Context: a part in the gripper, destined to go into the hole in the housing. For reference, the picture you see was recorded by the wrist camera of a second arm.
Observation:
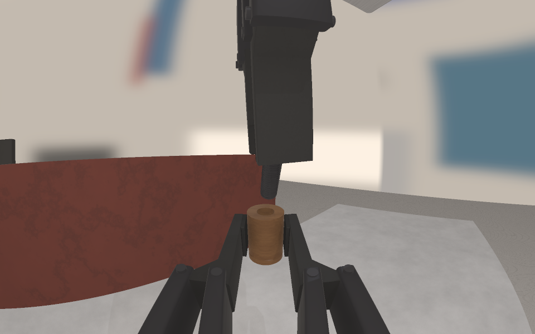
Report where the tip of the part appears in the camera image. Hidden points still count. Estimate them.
x=268, y=193
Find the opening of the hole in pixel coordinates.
x=265, y=211
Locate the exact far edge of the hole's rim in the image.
x=265, y=207
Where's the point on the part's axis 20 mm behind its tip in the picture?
x=271, y=168
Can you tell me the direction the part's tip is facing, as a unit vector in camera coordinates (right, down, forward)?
[-0.07, 0.73, 0.68]
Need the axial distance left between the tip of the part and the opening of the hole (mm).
11.6 mm
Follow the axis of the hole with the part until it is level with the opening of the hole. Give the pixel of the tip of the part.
x=268, y=211
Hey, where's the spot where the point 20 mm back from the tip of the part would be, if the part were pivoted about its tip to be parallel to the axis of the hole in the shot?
x=268, y=159
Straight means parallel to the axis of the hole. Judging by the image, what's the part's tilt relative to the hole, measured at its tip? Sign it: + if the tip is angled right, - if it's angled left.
-4.2°
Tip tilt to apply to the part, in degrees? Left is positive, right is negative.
-4.2°
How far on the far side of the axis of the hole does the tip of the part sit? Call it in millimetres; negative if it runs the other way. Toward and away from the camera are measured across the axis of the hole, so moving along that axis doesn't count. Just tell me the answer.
0.4
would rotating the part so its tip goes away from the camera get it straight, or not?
no
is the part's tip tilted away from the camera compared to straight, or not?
yes
